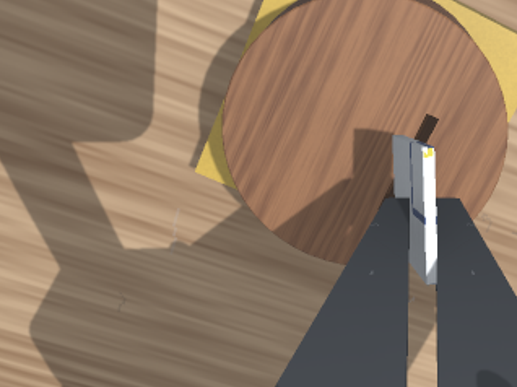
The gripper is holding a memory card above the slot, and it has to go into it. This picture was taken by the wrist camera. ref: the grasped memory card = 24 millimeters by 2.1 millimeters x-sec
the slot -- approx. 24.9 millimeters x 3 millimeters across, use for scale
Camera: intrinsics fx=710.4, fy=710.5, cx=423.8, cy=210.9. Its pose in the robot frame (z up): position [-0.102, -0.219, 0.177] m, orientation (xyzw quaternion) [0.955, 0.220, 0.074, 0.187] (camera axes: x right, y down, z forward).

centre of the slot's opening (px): [407, 165]
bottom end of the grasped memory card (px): [399, 190]
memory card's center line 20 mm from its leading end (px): [417, 205]
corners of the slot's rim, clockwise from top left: [426, 113], [439, 119], [389, 214], [377, 209]
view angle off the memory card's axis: 13°
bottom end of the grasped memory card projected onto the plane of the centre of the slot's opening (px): [398, 179]
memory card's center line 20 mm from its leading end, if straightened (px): [401, 229]
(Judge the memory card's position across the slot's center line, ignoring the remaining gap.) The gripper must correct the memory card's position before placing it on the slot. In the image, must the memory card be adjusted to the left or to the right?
To the right
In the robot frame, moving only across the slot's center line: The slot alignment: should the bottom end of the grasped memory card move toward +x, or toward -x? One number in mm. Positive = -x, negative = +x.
-0.5
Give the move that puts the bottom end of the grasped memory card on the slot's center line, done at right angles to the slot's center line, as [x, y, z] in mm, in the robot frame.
[0.5, 3.8, 0.0]
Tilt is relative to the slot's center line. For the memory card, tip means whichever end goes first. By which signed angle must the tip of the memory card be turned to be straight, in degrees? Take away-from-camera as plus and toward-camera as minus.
-12°
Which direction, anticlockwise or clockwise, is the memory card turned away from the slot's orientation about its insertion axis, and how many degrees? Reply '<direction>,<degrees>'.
anticlockwise,27
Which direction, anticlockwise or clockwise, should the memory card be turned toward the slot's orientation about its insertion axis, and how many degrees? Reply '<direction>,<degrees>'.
clockwise,27
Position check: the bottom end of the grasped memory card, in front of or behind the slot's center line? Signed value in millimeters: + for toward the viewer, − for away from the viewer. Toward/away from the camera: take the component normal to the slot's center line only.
-3.0
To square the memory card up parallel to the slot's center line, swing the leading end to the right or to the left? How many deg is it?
right, 9°
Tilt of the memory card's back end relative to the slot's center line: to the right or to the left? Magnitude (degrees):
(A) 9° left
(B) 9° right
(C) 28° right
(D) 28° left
B
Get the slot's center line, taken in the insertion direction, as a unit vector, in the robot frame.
[0.00, 0.00, -1.00]
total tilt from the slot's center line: 15°
